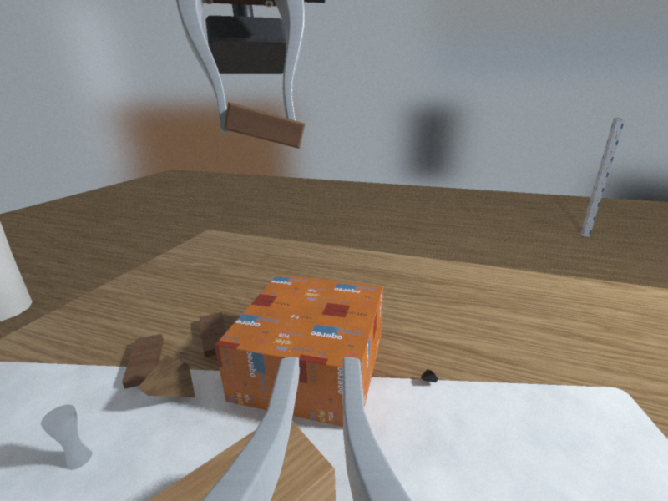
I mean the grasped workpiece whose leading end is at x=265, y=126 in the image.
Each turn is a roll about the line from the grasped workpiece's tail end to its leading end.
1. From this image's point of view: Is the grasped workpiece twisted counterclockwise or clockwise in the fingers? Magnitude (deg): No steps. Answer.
clockwise, 17°

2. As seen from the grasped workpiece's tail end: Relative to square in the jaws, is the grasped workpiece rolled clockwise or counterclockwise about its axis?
counterclockwise

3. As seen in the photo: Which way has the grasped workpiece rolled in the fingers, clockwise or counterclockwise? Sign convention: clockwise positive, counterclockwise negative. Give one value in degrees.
17

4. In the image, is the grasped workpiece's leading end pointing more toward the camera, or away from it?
toward
